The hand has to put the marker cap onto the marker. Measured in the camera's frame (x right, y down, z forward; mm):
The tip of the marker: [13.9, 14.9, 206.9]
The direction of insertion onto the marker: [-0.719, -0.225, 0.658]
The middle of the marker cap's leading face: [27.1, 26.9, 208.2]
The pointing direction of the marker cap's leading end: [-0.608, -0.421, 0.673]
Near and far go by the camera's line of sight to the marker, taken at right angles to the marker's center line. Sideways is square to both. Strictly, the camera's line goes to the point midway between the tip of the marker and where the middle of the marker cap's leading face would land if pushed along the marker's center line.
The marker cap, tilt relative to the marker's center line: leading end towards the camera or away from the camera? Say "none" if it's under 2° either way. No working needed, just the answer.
none
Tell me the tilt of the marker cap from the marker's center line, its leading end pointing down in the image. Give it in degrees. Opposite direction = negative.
-13
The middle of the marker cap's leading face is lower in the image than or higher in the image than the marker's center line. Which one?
lower
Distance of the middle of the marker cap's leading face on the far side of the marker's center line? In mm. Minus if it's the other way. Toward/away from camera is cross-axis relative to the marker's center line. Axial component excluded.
12.3
